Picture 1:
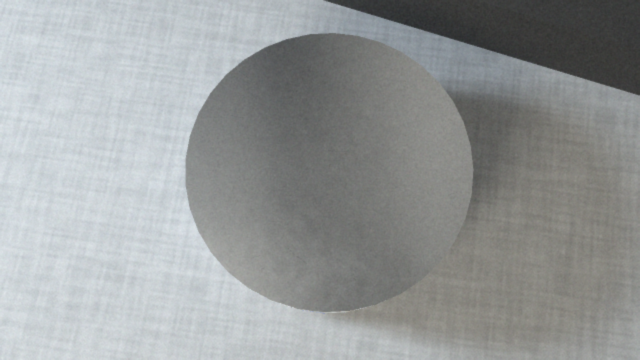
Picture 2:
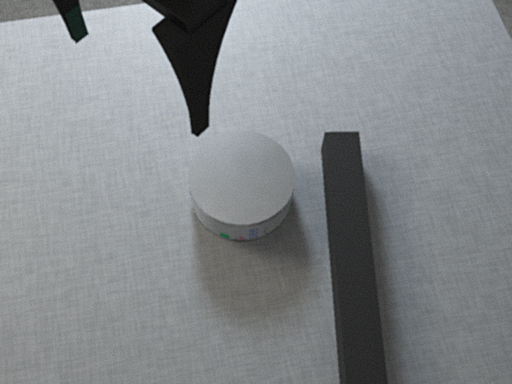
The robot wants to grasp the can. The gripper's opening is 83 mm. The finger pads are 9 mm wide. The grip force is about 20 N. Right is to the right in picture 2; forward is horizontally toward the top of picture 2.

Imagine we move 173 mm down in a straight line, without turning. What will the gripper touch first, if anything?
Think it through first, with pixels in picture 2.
Path of the gripper's tip: (138, 82) to (172, 221)
Height above the table: 211 mm to 39 mm
Nothing is in the way.
Answer: Nothing
